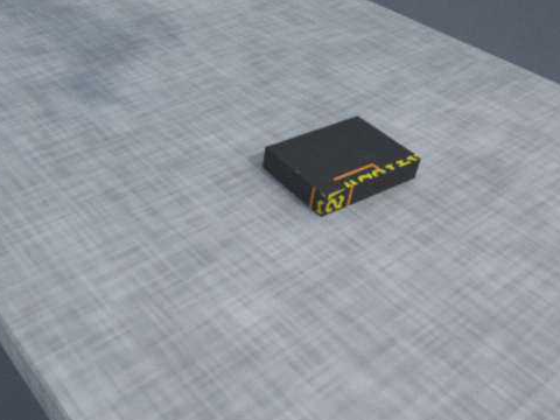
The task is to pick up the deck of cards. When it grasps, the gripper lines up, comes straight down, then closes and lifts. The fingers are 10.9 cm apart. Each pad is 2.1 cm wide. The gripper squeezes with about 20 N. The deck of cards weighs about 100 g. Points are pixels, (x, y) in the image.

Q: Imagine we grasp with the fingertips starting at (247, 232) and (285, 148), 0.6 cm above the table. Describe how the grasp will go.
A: A finger hits the deck of cards on the way in.
